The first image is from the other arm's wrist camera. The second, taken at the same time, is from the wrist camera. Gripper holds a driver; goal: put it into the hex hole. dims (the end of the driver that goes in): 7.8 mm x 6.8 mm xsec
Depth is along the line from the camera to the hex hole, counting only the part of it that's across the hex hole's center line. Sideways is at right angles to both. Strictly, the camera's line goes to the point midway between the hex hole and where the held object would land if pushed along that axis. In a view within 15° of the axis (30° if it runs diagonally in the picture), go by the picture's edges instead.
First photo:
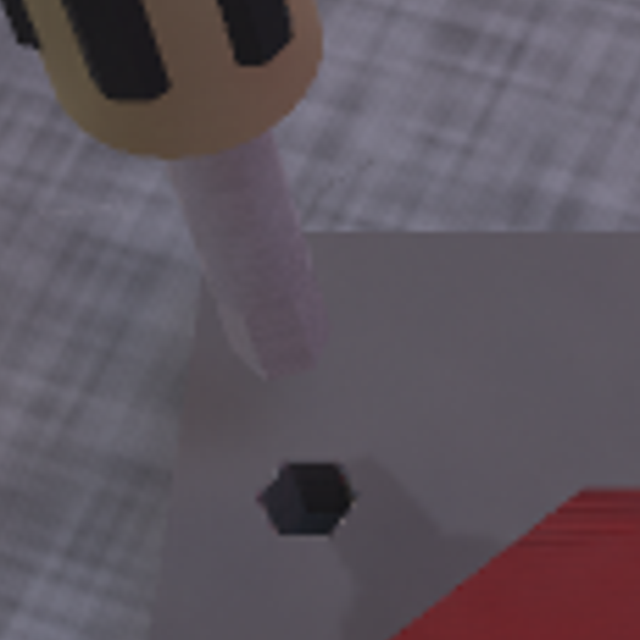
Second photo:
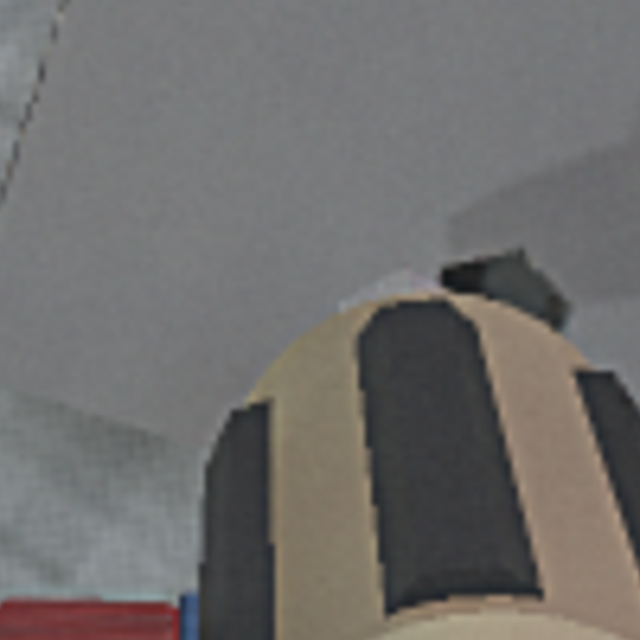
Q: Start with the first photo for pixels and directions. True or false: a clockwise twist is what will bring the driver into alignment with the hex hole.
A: True
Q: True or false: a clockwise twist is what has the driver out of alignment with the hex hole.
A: False
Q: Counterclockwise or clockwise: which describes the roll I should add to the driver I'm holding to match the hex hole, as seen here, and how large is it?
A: Clockwise, 17°.
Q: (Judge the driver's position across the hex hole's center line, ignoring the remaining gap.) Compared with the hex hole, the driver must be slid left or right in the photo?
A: Left
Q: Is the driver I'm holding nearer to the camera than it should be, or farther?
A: It's farther than it should be.
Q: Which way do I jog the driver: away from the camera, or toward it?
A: toward
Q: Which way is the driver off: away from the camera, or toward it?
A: away
